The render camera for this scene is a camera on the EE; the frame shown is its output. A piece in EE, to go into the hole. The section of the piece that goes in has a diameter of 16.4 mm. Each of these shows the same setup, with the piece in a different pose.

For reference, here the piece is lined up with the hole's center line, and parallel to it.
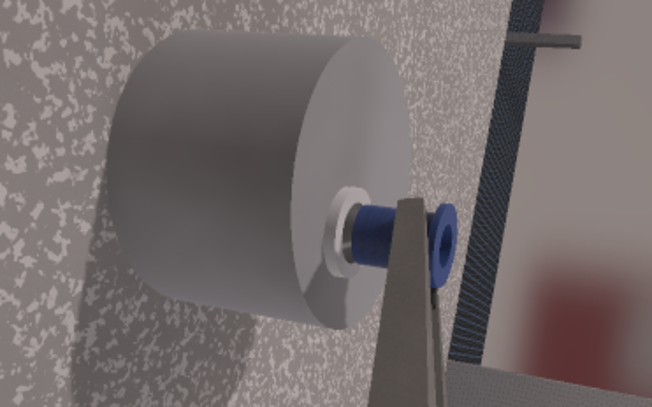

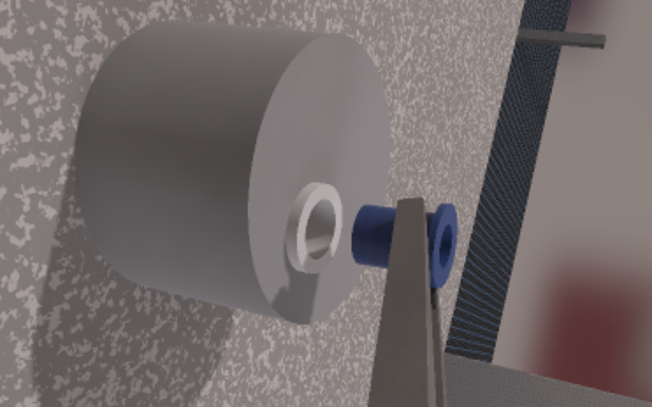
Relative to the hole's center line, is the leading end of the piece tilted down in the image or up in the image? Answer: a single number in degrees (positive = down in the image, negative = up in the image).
3
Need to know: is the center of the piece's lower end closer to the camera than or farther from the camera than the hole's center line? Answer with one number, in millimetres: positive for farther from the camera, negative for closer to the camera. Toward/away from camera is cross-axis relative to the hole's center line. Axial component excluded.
2.4
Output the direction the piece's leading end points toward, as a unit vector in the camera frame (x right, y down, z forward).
[-0.95, -0.14, 0.28]

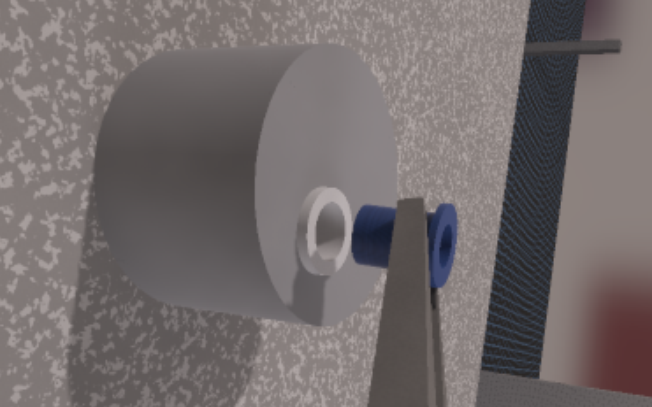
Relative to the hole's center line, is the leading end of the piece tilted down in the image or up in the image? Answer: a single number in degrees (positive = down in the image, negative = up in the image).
-3
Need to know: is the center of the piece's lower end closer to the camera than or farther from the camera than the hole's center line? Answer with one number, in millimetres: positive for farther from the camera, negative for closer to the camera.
-2.8
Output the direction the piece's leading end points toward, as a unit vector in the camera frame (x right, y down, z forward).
[-0.95, -0.14, 0.28]

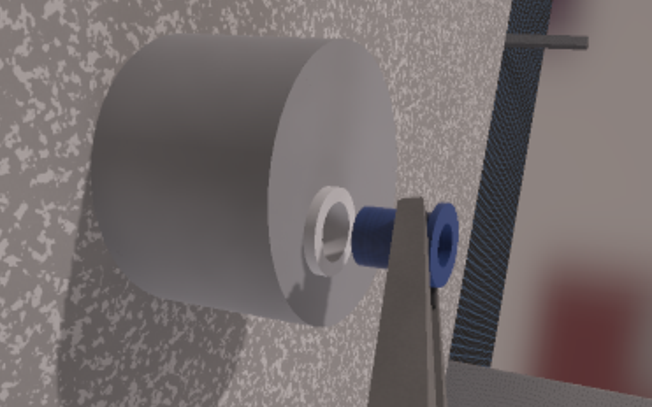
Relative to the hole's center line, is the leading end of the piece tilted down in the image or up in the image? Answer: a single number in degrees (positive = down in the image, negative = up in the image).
1
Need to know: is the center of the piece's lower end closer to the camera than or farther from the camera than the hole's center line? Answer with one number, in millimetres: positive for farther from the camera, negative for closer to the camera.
0.1
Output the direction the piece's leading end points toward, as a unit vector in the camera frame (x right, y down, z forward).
[-0.93, -0.12, 0.34]

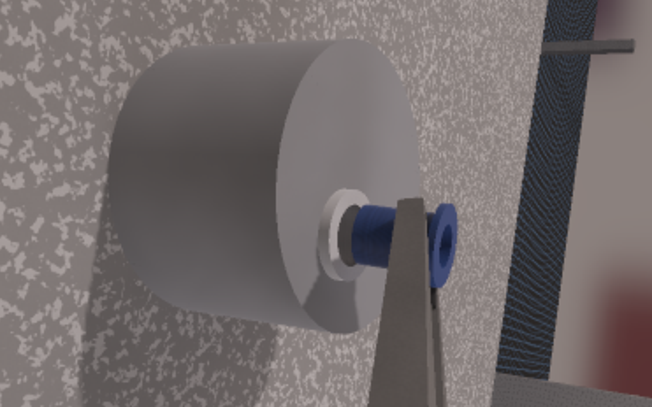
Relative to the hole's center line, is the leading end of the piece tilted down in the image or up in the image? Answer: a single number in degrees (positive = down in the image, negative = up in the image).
-3
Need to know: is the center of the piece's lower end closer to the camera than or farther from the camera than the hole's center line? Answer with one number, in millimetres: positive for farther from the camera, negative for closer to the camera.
1.6
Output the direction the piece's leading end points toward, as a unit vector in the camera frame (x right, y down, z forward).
[-0.95, -0.14, 0.28]

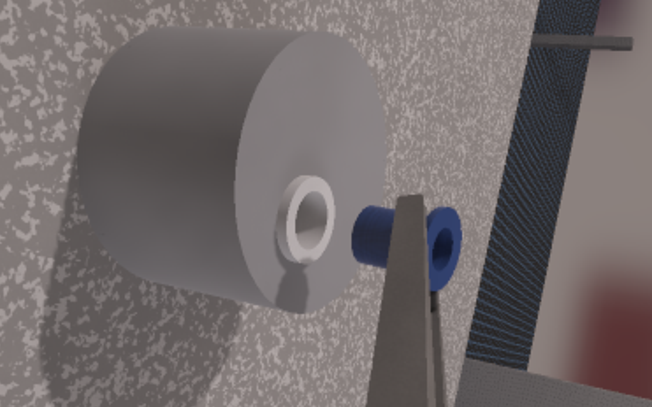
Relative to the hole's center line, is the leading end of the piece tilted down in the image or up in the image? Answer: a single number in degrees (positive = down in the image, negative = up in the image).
-2
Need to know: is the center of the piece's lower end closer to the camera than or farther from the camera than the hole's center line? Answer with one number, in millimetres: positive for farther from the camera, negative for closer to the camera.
2.3
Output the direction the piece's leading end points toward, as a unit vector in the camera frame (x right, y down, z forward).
[-0.87, -0.19, 0.46]

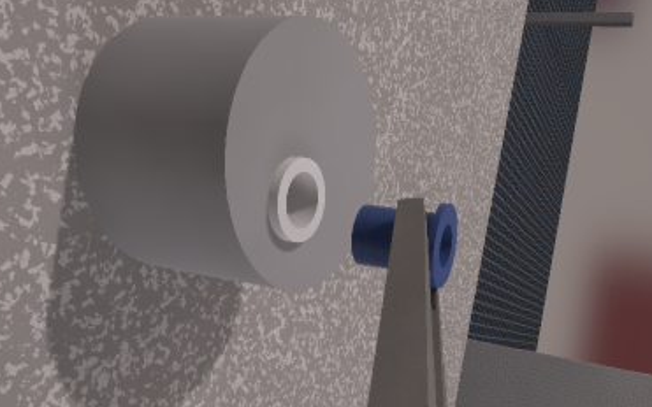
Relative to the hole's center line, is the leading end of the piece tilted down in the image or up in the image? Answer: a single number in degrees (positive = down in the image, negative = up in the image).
0
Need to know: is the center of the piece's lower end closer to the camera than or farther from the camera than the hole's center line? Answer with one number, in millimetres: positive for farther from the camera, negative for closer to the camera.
-5.6
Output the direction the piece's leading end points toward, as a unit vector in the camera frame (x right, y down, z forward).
[-0.95, -0.14, 0.28]

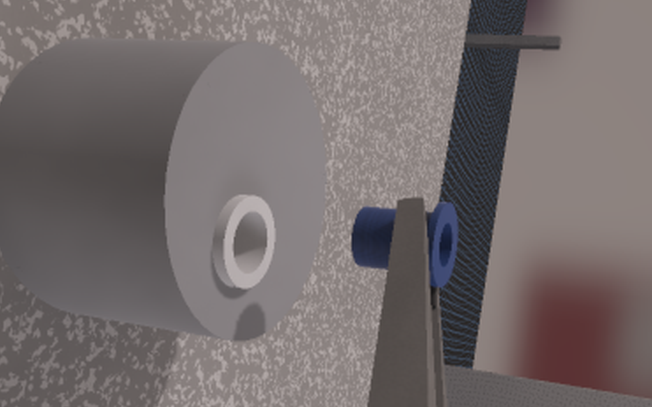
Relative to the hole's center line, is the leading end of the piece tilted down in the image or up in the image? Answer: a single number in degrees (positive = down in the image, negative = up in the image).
0
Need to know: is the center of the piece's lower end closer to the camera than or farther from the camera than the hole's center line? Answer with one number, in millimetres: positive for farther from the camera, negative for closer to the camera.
11.3
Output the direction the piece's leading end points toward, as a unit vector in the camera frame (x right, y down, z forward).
[-0.94, -0.11, 0.31]
